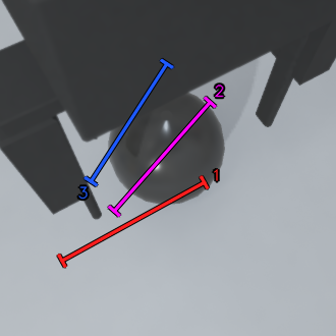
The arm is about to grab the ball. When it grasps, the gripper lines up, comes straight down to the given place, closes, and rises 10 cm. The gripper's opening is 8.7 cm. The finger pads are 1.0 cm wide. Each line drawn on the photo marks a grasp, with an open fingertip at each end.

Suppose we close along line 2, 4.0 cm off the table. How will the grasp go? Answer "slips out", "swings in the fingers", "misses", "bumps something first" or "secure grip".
secure grip
